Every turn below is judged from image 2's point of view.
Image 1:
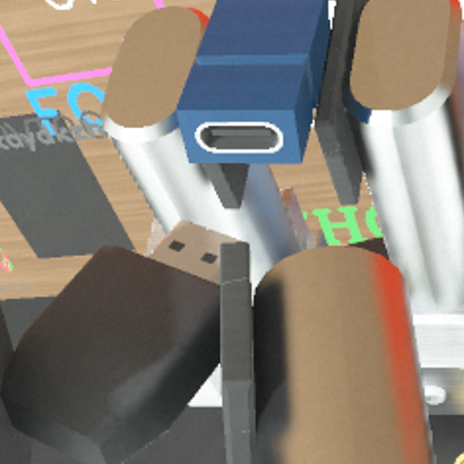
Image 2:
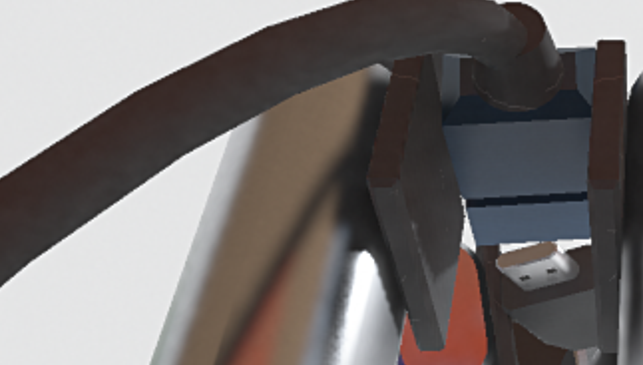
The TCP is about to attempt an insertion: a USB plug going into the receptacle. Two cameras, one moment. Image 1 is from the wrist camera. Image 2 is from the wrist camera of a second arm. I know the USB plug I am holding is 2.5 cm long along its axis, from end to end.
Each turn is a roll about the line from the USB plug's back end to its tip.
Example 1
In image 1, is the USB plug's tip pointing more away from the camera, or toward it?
Away

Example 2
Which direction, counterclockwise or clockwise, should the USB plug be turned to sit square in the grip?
Counterclockwise

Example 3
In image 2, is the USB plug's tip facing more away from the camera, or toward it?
Toward

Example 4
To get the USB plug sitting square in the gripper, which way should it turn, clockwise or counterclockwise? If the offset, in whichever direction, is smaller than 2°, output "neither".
Counterclockwise
